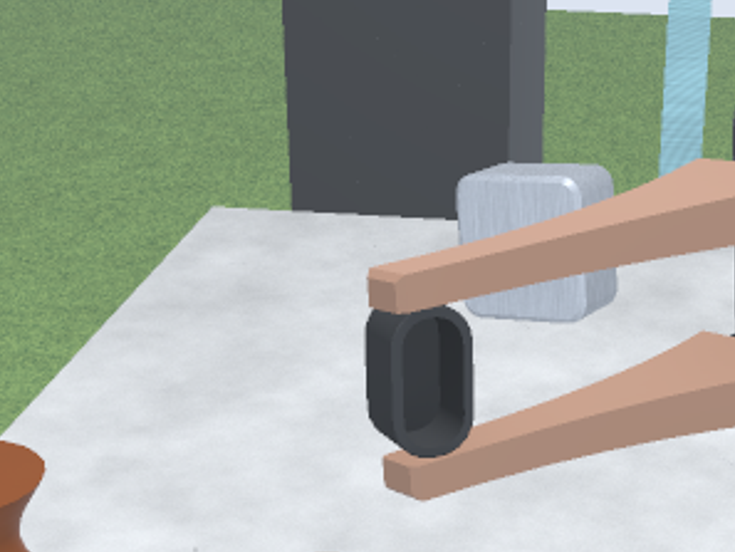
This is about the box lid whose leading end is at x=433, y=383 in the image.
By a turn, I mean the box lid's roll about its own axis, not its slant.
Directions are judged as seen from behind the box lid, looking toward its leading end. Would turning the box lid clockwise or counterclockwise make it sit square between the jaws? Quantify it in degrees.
clockwise, 3 degrees
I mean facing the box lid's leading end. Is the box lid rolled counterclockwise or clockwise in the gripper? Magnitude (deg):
clockwise, 3 degrees
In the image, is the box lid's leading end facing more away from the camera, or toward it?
toward
